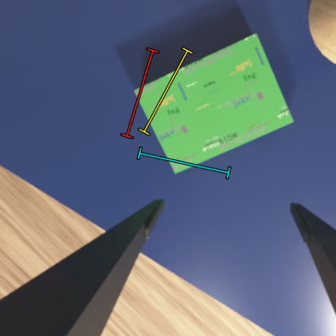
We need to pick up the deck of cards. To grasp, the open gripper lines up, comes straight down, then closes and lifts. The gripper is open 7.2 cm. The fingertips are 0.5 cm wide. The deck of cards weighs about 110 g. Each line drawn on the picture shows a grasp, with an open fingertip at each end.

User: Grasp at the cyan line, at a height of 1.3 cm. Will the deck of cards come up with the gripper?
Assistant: No.
